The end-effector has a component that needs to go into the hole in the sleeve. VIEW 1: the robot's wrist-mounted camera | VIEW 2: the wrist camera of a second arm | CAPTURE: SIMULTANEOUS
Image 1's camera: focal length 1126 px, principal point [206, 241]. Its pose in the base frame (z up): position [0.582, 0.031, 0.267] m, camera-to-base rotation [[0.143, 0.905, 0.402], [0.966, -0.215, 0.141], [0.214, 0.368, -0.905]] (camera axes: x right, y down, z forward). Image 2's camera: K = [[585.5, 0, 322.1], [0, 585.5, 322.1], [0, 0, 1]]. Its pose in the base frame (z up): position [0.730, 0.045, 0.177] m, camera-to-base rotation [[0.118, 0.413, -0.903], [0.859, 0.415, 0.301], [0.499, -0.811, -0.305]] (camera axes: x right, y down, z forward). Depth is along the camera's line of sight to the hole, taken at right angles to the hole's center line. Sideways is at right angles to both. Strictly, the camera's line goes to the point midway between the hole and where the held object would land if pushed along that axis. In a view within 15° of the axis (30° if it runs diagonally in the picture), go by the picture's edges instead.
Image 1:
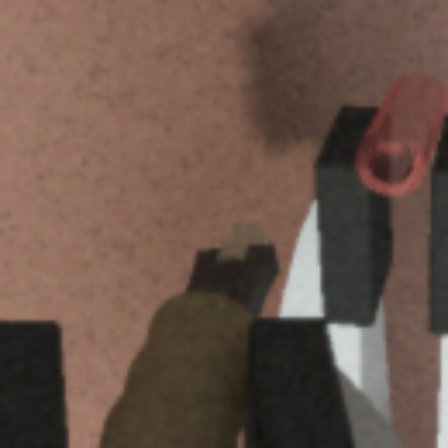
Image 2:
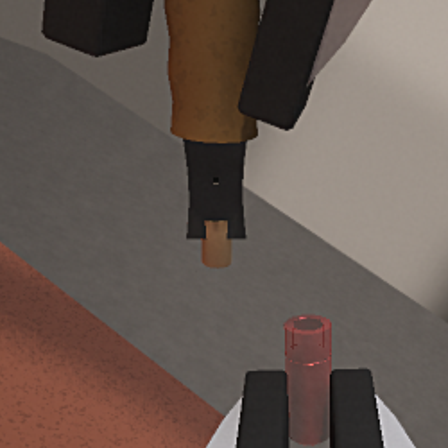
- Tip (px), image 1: [246, 238]
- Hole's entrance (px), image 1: [390, 163]
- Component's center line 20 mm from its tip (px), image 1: [209, 337]
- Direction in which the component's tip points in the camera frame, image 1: [0.22, -0.52, 0.83]
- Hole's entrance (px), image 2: [307, 323]
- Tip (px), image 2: [216, 262]
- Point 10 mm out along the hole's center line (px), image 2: [307, 272]
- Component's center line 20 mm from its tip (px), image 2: [215, 138]
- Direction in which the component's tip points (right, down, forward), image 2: [-0.08, 0.86, 0.50]
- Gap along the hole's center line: 13.8 mm
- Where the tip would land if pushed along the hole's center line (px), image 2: [223, 337]
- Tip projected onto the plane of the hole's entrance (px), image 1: [275, 193]
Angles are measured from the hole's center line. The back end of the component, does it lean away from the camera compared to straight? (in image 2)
No
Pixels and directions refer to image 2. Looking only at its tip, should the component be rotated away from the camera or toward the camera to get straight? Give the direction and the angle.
Toward the camera, 6°
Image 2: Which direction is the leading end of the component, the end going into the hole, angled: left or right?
left
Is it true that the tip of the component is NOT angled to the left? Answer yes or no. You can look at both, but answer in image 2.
no
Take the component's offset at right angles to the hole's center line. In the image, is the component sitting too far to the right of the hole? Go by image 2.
No
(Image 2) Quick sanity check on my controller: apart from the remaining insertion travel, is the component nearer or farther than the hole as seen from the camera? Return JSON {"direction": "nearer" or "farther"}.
{"direction": "nearer"}
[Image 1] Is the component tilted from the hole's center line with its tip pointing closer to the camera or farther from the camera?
Closer
